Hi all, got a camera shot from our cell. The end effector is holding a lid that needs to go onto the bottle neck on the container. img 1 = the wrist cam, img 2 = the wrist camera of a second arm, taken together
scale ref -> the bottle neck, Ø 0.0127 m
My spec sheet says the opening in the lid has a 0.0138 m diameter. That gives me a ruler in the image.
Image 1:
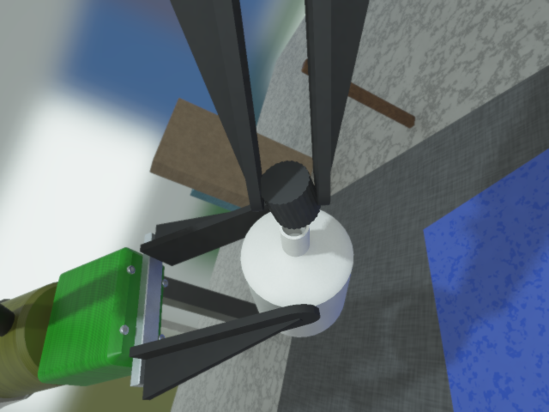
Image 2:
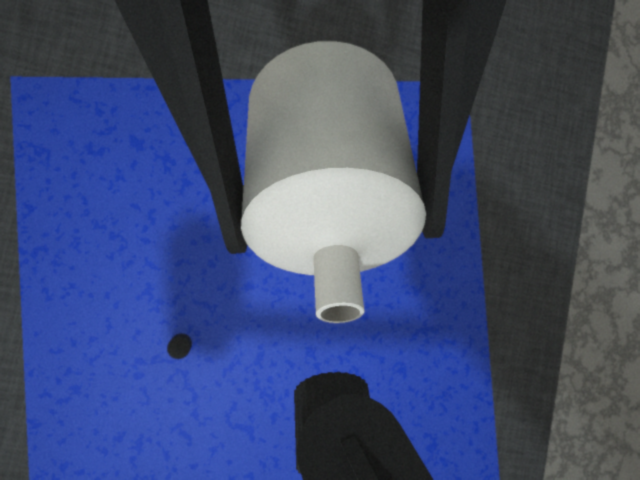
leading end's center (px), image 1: (297, 208)
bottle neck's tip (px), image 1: (294, 225)
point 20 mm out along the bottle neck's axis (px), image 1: (292, 199)
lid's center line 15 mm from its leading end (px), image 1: (285, 185)
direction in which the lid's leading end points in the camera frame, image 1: [0.32, 0.52, 0.79]
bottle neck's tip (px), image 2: (340, 313)
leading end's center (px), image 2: (331, 391)
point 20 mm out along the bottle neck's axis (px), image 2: (346, 392)
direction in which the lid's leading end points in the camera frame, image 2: [-0.07, -0.69, 0.72]
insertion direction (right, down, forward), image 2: [-0.05, -0.84, 0.54]
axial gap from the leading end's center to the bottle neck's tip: 19.1 mm
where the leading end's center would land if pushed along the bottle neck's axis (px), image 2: (326, 316)
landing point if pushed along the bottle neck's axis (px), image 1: (298, 232)
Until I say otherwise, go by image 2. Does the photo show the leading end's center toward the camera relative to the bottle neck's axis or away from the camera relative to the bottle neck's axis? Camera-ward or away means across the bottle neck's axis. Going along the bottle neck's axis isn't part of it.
away
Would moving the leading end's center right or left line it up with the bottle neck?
right
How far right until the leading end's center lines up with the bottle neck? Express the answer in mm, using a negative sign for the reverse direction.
3.6
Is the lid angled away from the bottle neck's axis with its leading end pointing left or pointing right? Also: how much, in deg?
left, 2 degrees
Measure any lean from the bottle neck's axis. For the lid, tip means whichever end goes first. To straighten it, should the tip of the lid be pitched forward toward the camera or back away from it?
The tip should be pitched forward toward the camera.
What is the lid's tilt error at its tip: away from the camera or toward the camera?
The tip is off by 13° away from the camera.
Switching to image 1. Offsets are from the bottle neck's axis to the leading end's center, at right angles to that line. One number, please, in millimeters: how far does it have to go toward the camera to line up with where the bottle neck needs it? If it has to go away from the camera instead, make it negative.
-3.5 mm
